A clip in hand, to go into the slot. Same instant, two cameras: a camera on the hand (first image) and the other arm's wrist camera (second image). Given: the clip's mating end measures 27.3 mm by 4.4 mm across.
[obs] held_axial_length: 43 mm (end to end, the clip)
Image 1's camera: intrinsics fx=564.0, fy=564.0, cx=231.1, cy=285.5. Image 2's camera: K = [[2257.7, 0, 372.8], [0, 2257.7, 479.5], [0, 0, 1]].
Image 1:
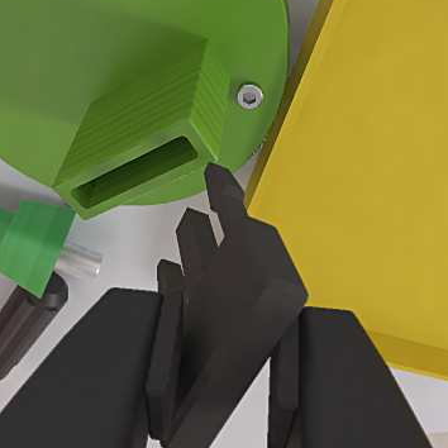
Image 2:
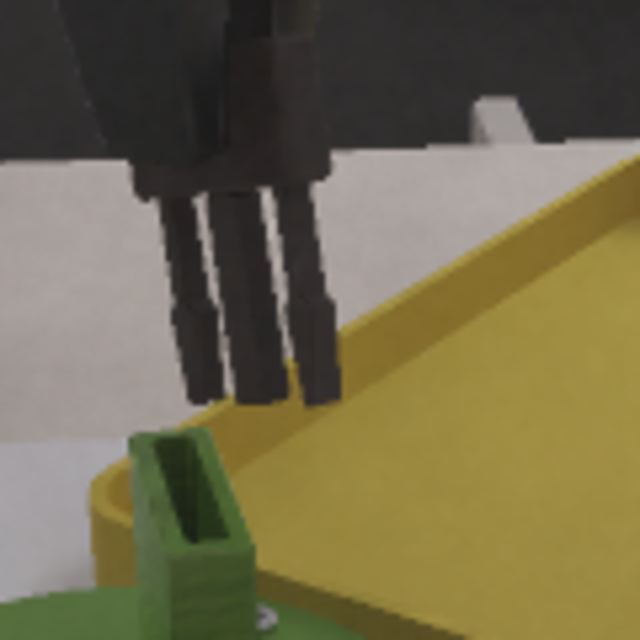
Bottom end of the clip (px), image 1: (191, 221)
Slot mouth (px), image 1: (131, 174)
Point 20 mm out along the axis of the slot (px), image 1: (108, 246)
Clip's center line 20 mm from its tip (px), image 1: (205, 280)
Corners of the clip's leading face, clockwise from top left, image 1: (209, 160), (230, 169), (176, 275), (155, 268)
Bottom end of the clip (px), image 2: (264, 403)
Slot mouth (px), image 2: (188, 486)
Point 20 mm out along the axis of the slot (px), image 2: (181, 333)
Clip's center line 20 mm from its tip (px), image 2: (239, 241)
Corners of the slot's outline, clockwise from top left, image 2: (149, 439), (191, 434), (231, 538), (185, 544)
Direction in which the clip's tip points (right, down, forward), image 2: [0.14, 0.98, 0.17]
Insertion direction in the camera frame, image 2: [0.01, 0.89, 0.46]
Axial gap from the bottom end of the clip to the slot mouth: 6.4 mm
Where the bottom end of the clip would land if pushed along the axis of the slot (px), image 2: (265, 449)
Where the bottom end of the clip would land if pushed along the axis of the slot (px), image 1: (195, 200)

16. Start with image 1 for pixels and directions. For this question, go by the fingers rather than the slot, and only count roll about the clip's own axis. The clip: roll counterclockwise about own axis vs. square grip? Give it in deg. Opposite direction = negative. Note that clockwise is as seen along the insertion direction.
-23

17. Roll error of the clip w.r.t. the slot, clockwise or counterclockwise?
Counterclockwise

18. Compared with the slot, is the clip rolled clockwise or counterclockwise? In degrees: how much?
32° counterclockwise

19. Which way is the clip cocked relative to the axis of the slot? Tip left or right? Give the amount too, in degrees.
10° left

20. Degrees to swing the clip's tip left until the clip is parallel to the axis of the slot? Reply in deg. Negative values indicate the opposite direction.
-10

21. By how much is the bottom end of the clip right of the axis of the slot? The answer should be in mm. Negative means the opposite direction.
13.2

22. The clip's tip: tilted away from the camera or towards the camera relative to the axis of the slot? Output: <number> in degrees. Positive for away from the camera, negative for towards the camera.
16

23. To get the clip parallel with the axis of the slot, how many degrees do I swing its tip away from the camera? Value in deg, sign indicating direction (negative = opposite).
-16

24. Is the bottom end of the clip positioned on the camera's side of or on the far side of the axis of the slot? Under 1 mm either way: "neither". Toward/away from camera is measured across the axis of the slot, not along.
Far side

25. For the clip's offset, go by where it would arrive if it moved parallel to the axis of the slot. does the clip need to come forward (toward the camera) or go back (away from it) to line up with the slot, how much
forward, 1.9 mm

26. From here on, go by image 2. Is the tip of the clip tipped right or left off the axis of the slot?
Right

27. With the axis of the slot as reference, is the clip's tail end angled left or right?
Left

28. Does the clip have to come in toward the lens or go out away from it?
in
